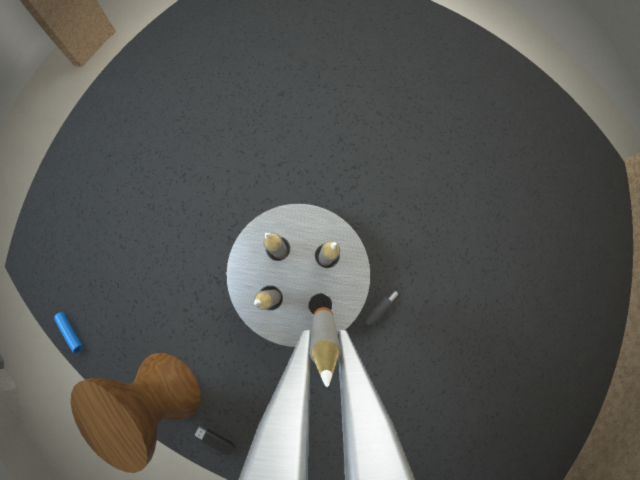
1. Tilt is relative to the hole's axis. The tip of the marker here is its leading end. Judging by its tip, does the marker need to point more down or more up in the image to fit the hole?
down
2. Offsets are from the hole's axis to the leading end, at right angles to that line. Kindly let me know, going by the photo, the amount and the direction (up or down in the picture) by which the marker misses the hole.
Down, 4 mm
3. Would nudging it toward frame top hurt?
No
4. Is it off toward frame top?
No
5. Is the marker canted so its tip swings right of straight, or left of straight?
Right
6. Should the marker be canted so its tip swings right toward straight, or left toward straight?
Left
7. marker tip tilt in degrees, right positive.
3
